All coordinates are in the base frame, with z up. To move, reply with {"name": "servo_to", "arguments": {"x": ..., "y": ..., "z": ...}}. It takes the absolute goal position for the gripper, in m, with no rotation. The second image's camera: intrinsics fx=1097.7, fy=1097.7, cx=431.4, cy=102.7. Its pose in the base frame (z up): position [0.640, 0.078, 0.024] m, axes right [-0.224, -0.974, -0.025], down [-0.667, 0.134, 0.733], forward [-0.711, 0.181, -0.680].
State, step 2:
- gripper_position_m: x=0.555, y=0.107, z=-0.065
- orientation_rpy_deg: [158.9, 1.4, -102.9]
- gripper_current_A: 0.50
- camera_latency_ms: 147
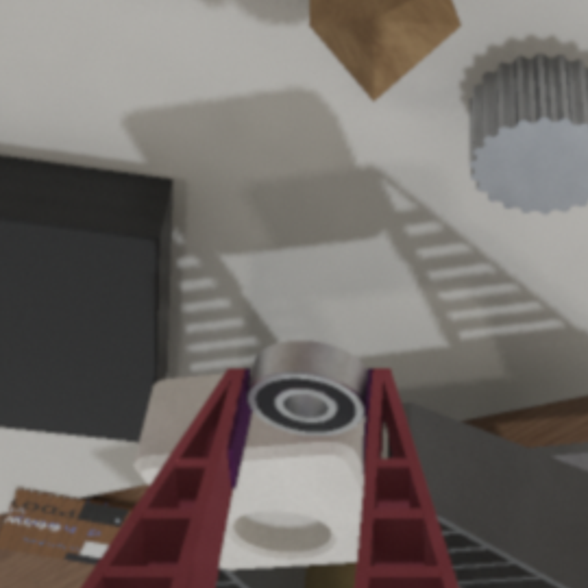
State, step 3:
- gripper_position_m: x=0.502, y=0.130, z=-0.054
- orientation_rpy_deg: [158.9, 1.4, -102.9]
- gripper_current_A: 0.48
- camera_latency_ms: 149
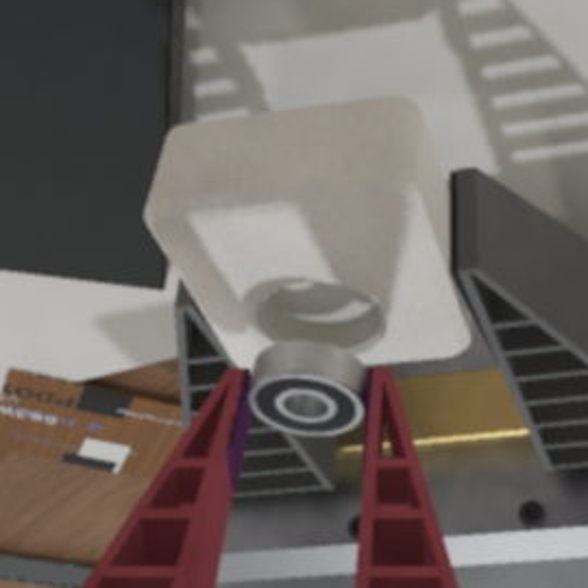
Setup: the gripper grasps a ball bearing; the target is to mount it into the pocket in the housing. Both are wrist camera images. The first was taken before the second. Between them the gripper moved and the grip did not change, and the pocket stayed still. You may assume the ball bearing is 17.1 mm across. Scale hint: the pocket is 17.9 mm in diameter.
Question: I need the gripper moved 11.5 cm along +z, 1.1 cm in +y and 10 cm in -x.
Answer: {"name": "servo_to", "arguments": {"x": 0.402, "y": 0.141, "z": 0.061}}

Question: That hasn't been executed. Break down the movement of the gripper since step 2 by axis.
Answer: x=-0.053, y=0.023, z=0.011

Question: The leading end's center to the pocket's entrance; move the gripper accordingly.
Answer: {"name": "servo_to", "arguments": {"x": 0.503, "y": 0.129, "z": -0.062}}
